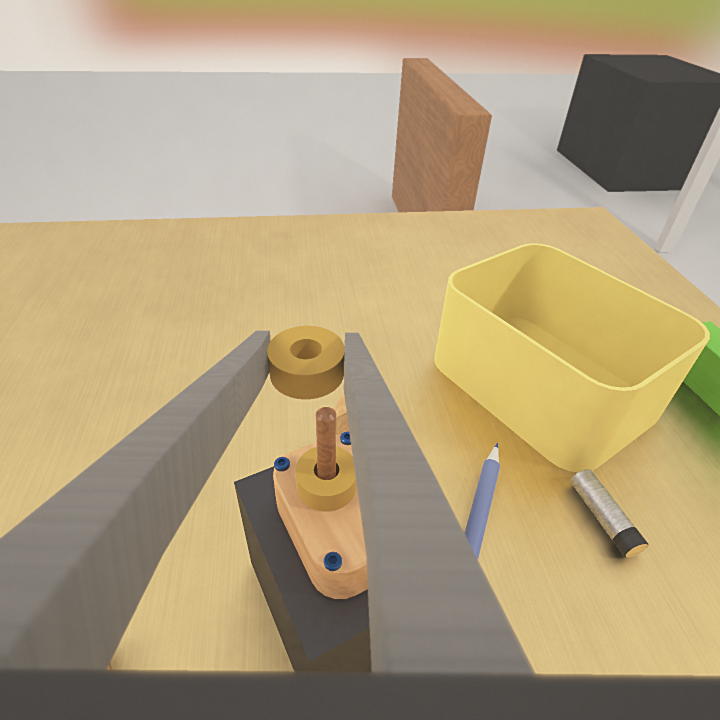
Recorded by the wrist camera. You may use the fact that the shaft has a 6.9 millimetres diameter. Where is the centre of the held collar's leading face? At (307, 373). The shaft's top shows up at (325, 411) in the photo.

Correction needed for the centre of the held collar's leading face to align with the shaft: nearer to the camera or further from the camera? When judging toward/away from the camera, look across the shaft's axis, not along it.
nearer

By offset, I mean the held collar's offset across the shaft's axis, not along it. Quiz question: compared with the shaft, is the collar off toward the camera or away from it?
Away from it

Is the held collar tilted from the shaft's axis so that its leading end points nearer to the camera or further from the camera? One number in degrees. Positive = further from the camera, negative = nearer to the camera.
0

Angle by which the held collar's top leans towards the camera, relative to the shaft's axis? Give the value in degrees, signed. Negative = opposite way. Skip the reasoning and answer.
0
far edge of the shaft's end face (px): (325, 406)
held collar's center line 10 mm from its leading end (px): (306, 349)
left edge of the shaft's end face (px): (319, 411)
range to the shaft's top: 16.7 cm
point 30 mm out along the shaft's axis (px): (325, 340)
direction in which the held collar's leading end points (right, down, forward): [-0.03, 0.75, 0.66]
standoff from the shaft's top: 15.3 mm
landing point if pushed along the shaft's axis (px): (308, 407)
